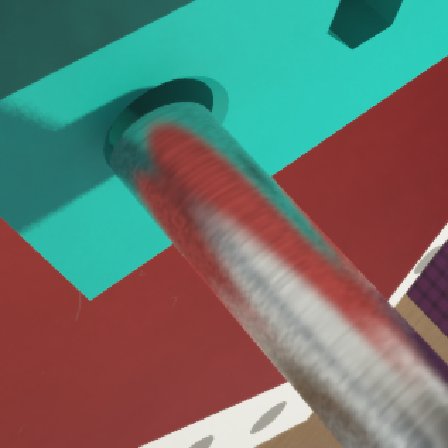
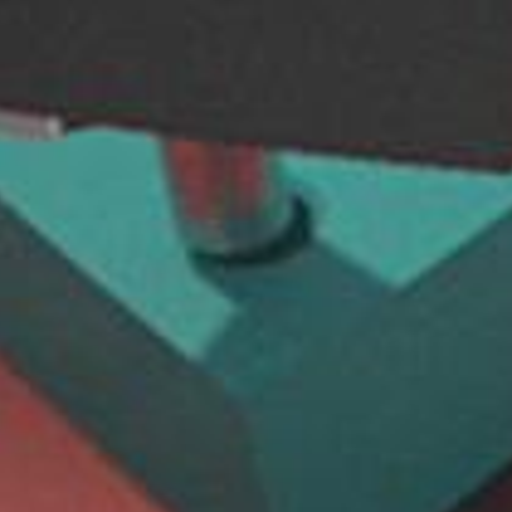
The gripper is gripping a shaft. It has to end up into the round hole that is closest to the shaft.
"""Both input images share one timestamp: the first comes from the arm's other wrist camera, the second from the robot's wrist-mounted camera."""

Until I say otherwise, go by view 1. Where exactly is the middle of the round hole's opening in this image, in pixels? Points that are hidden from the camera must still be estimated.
(170, 127)
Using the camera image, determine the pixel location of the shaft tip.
(157, 135)
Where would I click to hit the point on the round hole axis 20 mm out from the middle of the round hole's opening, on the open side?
(252, 218)
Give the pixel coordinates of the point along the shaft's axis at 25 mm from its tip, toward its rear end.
(267, 259)
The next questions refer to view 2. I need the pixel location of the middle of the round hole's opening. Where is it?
(250, 217)
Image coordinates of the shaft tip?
(234, 222)
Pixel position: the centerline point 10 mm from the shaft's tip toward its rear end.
(220, 158)
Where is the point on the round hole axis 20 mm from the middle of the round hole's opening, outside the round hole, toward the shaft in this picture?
(224, 86)
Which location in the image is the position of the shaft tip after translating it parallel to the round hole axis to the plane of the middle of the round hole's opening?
(238, 242)
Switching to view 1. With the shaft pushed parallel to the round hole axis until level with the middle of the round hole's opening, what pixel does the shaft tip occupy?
(145, 121)
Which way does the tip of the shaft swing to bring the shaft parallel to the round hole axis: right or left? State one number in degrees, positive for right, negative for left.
0
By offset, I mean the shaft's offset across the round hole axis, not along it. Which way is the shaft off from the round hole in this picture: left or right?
left
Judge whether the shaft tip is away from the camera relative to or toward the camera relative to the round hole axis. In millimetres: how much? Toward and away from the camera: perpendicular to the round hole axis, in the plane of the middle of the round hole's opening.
toward, 4.3 mm
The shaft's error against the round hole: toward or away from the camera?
Toward
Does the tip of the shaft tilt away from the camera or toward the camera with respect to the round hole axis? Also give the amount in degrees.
0°
